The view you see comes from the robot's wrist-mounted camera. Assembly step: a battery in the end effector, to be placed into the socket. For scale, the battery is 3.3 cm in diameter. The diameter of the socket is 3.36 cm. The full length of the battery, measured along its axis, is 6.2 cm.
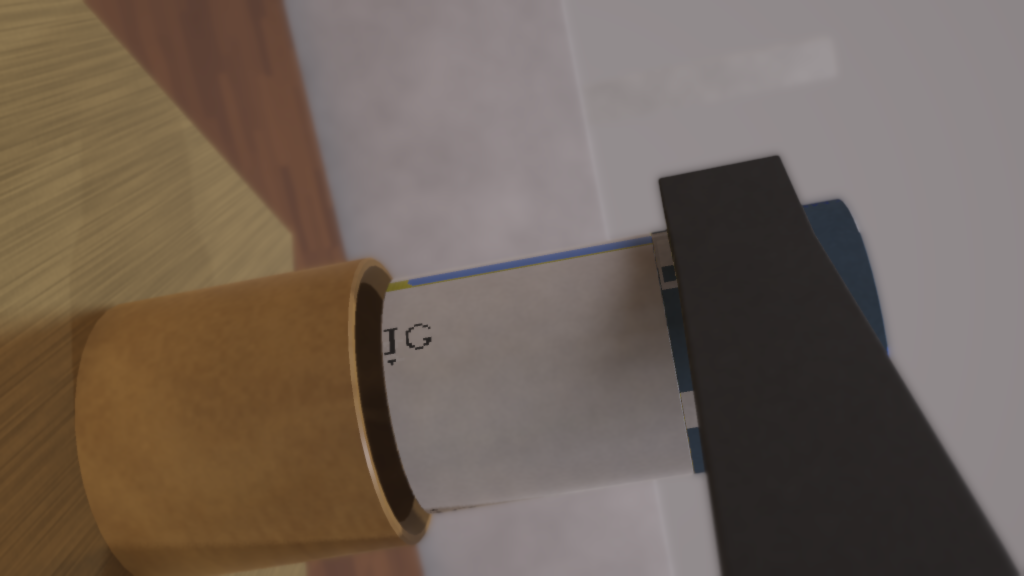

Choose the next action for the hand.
It's lined up and straight, so slide it straight in.
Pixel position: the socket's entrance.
(398, 398)
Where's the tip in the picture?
(414, 395)
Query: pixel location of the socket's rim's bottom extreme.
(417, 518)
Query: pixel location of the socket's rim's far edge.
(424, 393)
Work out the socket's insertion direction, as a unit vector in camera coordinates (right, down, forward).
[-0.98, 0.18, 0.13]
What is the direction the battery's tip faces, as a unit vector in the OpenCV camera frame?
[-0.98, 0.17, 0.13]
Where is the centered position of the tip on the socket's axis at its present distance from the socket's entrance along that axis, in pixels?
(414, 395)
